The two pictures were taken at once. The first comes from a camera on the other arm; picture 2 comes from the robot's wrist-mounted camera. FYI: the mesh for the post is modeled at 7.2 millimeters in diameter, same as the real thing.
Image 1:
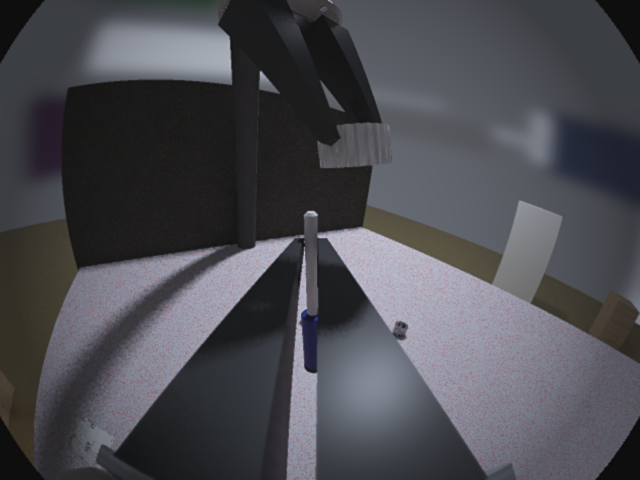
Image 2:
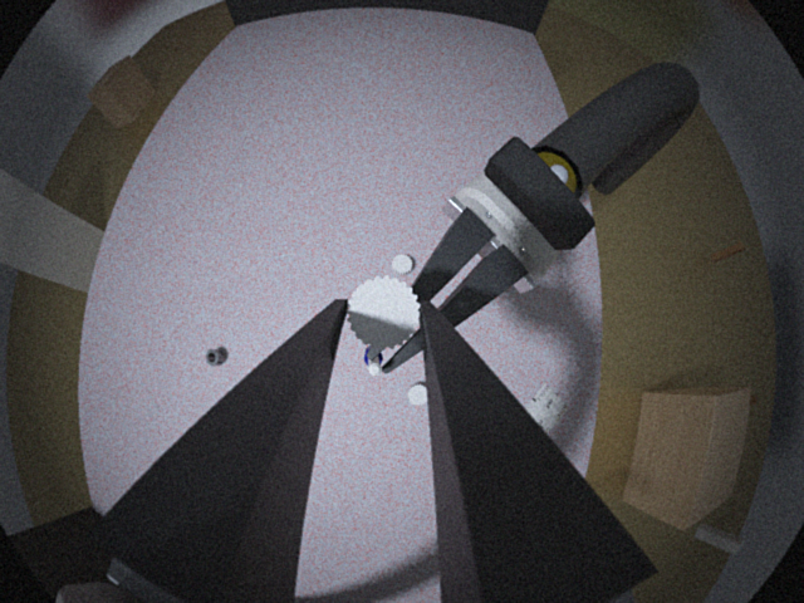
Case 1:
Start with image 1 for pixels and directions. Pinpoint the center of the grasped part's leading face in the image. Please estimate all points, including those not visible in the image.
[356, 164]
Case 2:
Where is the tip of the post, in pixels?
[310, 212]
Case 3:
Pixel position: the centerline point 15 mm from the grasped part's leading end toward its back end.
[352, 129]
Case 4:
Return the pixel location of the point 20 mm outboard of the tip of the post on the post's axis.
[310, 174]
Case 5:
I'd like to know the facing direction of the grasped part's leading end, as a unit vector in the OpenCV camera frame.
[0.11, 0.92, 0.37]
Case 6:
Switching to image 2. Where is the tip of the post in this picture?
[375, 369]
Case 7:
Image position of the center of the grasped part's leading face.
[379, 313]
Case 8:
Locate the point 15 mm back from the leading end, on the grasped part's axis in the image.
[384, 313]
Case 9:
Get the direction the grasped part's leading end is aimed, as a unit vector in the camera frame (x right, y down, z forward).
[-0.22, 0.04, 0.97]
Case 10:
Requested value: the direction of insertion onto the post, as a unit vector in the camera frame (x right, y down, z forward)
[-0.11, 0.10, 0.99]
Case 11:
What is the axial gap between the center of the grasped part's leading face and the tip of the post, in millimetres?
26 mm
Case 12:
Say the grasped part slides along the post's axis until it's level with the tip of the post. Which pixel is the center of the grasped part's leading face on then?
[377, 316]
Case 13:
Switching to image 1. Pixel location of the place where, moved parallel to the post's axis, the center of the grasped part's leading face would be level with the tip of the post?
[354, 222]
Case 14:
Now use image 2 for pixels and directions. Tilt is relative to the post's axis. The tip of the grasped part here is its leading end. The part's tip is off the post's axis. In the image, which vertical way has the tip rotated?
Up
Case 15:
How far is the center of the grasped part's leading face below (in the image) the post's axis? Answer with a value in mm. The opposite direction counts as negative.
-30
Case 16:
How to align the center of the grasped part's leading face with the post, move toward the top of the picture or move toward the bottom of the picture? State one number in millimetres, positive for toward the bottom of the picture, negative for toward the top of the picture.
30
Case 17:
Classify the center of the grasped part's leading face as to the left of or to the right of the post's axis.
right
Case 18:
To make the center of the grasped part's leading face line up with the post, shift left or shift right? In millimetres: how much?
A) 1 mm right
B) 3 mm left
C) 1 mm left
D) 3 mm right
C
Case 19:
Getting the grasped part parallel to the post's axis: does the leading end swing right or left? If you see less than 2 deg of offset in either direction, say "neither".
right
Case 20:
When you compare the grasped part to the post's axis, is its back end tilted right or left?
right
